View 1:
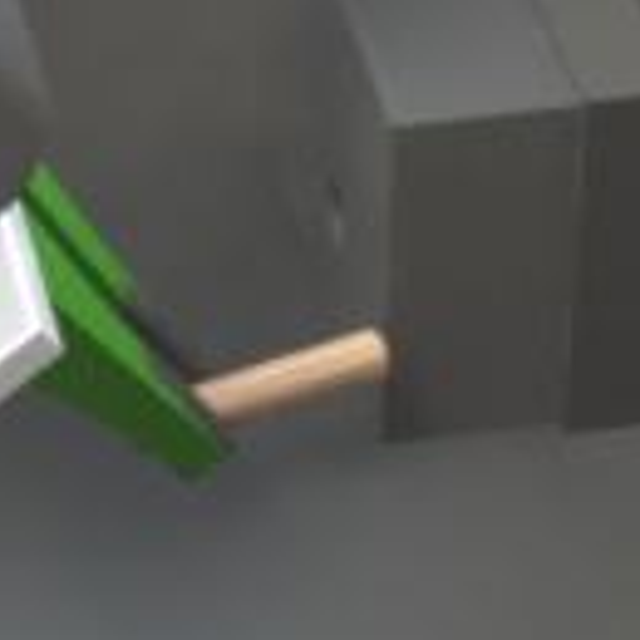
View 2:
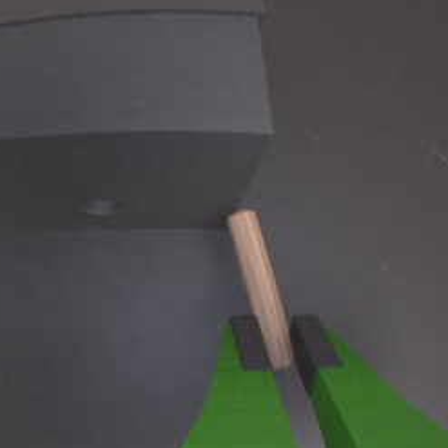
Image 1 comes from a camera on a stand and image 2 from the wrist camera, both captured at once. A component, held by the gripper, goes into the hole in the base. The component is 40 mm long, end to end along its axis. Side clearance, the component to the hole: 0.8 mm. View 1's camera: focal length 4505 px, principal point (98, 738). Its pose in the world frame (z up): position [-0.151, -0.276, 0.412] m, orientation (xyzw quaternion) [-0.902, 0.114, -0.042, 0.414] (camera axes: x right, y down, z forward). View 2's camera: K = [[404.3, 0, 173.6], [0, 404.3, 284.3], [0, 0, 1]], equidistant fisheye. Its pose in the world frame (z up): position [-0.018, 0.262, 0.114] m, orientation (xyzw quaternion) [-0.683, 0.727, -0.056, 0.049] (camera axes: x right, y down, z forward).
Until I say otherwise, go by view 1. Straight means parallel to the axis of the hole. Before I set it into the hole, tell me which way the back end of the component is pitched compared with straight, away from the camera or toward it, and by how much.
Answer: Toward the camera by 11°
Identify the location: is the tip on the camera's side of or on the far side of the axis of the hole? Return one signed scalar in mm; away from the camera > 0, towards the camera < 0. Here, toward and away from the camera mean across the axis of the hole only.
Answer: -27.6
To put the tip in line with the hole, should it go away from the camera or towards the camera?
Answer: away
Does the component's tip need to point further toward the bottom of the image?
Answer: Yes
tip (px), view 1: (381, 353)
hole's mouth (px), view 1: (335, 213)
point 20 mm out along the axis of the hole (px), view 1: (208, 229)
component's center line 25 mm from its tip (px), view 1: (229, 402)
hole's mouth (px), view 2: (101, 208)
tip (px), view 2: (239, 213)
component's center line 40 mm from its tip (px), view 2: (281, 366)
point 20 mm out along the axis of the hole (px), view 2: (98, 286)
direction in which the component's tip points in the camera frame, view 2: [-0.25, -0.96, 0.11]
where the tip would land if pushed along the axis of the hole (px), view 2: (239, 210)
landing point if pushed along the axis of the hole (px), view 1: (386, 352)
